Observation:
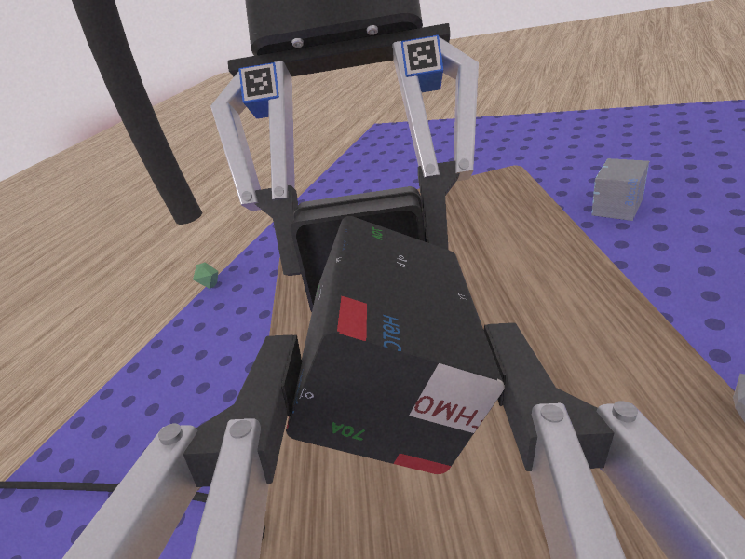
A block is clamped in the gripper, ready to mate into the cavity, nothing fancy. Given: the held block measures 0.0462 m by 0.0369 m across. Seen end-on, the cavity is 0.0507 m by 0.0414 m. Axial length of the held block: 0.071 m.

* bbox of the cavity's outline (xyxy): [293, 208, 427, 313]
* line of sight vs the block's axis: 28.6°

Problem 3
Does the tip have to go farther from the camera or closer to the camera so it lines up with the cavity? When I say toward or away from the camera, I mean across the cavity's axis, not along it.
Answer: farther

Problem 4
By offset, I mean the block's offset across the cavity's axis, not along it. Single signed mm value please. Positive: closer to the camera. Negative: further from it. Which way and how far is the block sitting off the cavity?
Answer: 3
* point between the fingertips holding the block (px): [391, 344]
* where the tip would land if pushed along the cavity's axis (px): [384, 258]
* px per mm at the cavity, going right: 2.4

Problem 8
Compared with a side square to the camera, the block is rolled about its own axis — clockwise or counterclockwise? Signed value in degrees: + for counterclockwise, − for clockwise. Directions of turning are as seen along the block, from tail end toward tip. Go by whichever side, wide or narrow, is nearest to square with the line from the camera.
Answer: -23.7
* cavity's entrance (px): [362, 263]
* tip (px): [385, 274]
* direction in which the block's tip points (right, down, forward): [-0.01, -0.49, 0.87]
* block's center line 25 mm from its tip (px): [387, 309]

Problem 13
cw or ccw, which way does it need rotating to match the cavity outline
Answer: ccw

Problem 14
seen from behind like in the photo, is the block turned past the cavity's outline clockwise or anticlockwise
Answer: clockwise
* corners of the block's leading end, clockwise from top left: [344, 213], [459, 253], [420, 327], [314, 294]
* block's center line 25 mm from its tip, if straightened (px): [386, 306]

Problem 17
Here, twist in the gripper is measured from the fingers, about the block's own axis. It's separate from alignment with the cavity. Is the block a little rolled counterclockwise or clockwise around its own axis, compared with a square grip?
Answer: clockwise
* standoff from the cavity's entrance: 16 mm

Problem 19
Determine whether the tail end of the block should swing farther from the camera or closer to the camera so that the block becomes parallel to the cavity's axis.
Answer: closer

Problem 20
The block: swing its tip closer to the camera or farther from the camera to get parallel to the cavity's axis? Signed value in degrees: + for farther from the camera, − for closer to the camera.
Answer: 3.0
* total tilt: 3.1°
